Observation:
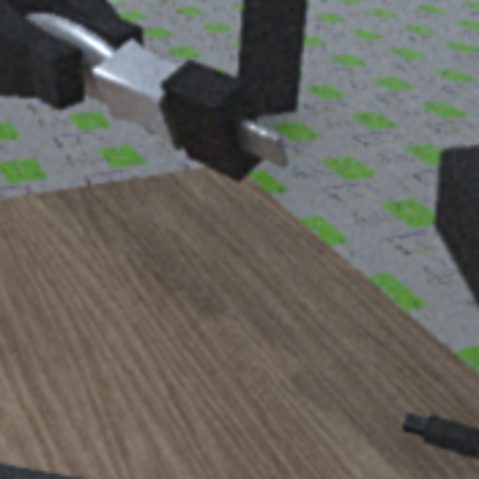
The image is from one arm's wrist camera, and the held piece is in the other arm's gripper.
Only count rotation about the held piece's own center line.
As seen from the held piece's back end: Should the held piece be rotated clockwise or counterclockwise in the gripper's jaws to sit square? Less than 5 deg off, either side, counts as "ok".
Counterclockwise
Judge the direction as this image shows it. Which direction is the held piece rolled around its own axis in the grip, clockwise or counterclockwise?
Counterclockwise
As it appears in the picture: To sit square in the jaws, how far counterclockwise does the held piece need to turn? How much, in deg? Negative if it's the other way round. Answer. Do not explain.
-19
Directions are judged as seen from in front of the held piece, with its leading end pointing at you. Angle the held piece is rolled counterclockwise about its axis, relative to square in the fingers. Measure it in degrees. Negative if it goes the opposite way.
19
